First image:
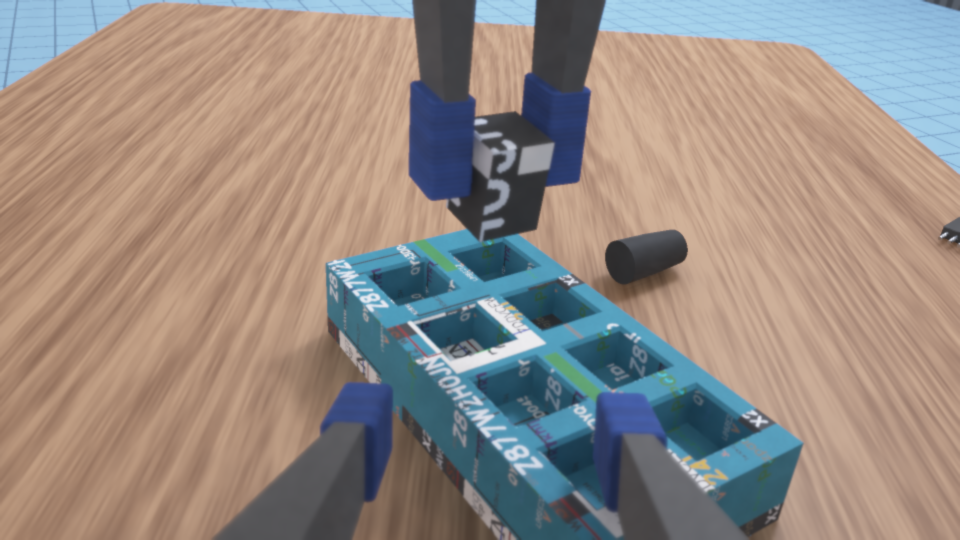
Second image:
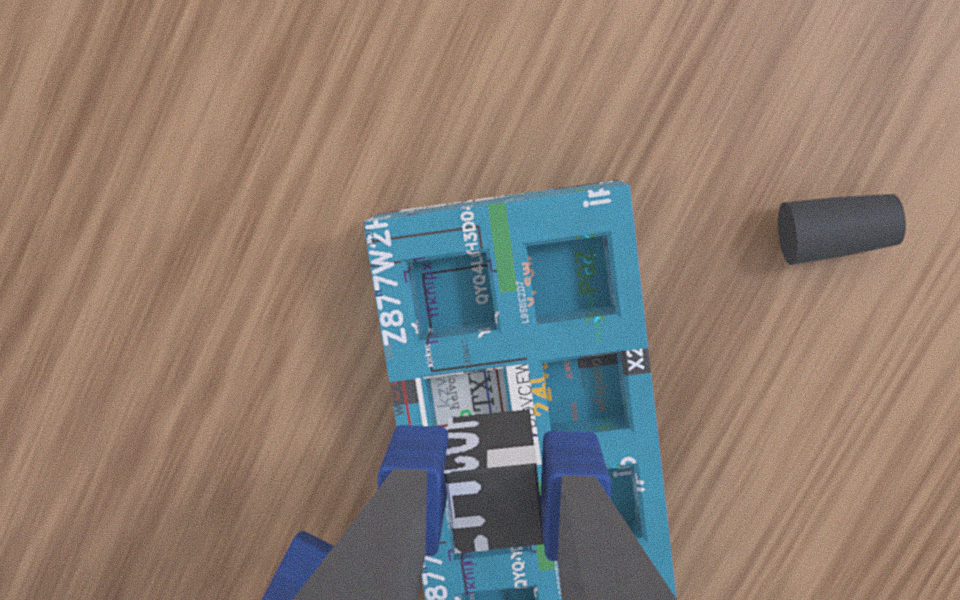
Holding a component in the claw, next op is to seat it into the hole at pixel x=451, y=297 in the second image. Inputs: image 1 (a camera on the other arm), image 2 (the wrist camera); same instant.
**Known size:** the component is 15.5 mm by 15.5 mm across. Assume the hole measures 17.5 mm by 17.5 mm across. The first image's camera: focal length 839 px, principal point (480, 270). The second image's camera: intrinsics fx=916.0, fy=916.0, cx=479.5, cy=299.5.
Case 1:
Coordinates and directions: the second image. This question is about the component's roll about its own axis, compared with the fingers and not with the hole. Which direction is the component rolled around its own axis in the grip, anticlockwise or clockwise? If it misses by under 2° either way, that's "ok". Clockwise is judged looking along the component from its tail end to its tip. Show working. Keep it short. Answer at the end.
Across its tip, its midline runs from (456, 452) to (531, 445)
Square in the fingers, that would run from (456, 448) to (531, 449)
So it's rolled about 8° anticlockwise
Answer: Anticlockwise
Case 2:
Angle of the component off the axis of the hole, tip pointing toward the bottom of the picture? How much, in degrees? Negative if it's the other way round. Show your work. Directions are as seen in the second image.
Tip at (493, 448)
20 mm back along its center line: (495, 500)
If it were straight, that would be at (492, 488)
The difference has a component of 12.3 px toward the bottom of the picture
At about 5.52 px/mm, that's 12.3 / 5.52 = 2.2 mm
Its tail end leans asin(2.2 / 20) = 6° that way, so its tip points toward the top of the picture
Answer: -6
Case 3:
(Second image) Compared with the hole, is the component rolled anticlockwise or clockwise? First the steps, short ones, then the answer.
Across its tip, its midline runs from (456, 452) to (531, 445)
Matched to the hole, that would run from (456, 453) to (530, 444)
So it's rolled about 2° clockwise
Answer: Clockwise
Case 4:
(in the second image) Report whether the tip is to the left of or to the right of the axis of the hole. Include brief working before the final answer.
Tip at (493, 448), hole at (451, 297)
Gap along the axis ≈ 28.3 mm
Pushed straight in, it lands at (495, 405)
Its miss has a component of 43.4 px to the right
Scale that way ≈ 4.53 px/mm
Offset = 43.4 / 4.53 = 9.6 mm
Answer: Right
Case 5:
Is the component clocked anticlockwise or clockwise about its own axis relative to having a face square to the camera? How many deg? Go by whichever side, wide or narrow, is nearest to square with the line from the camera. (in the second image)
5° anticlockwise
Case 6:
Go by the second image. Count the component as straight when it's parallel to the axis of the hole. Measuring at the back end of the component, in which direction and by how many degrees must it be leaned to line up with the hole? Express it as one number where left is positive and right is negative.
+2°
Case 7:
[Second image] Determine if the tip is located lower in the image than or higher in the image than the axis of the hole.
Lower
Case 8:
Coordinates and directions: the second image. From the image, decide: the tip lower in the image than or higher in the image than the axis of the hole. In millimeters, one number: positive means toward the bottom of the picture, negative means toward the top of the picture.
+24.6
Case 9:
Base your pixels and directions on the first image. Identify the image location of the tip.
(490, 220)
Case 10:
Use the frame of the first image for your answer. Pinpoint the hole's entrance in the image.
(412, 280)
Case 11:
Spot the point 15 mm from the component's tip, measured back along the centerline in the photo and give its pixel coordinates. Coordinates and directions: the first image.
(500, 162)
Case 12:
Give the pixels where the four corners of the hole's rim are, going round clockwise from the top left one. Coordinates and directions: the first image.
(367, 273), (424, 258), (457, 287), (398, 304)
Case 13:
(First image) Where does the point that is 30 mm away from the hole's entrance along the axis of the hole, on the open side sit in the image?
(414, 176)
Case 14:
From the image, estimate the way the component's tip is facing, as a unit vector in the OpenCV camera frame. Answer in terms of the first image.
[-0.13, 0.81, 0.57]
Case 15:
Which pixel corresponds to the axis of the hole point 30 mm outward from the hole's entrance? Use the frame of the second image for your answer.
(442, 325)
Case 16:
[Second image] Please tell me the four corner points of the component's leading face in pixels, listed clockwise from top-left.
(451, 418), (527, 410), (534, 478), (460, 486)
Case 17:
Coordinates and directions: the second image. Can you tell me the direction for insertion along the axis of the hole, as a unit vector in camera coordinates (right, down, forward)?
[0.03, -0.18, 0.98]
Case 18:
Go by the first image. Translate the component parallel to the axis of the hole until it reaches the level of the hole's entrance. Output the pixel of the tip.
(483, 321)
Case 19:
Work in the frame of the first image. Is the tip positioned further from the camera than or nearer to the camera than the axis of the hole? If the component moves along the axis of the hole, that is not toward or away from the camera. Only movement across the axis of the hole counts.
Nearer
